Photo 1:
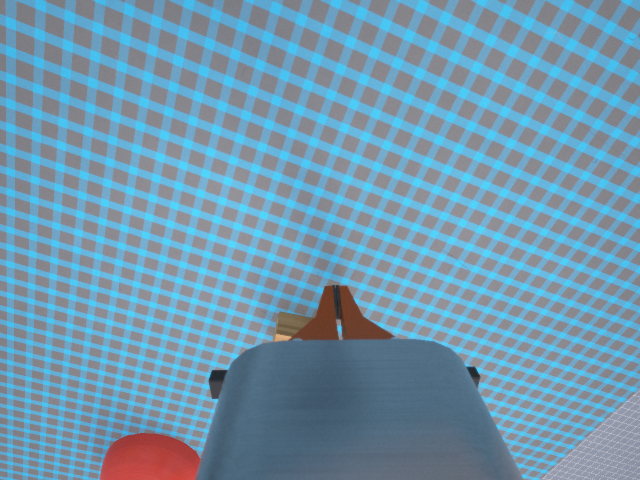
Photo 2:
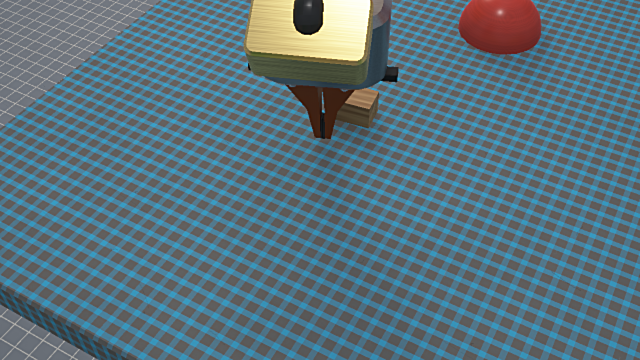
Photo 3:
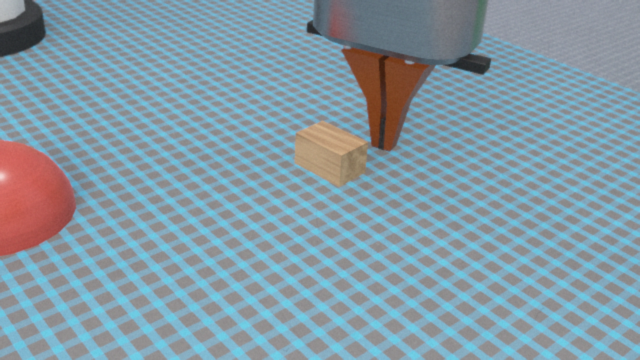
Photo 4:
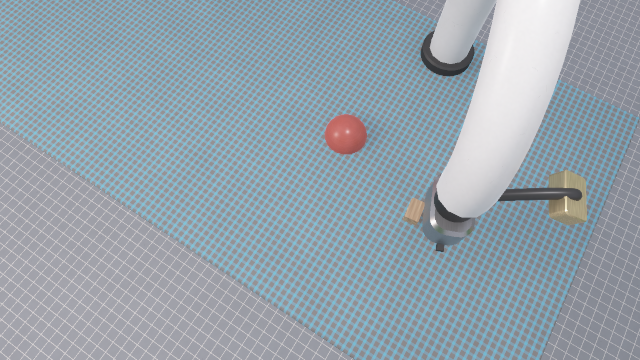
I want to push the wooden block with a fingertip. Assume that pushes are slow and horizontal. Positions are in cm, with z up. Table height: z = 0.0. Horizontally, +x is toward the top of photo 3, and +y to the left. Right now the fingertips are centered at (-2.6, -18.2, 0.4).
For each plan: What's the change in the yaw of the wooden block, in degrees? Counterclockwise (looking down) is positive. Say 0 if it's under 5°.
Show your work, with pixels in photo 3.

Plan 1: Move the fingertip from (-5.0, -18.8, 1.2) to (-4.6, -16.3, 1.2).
Center of mass: (330, 152)
Path: (399, 156) to (352, 150)
The line of the push goes through the center of mass.
That leaves almost no lever to turn it.
Answer: 0
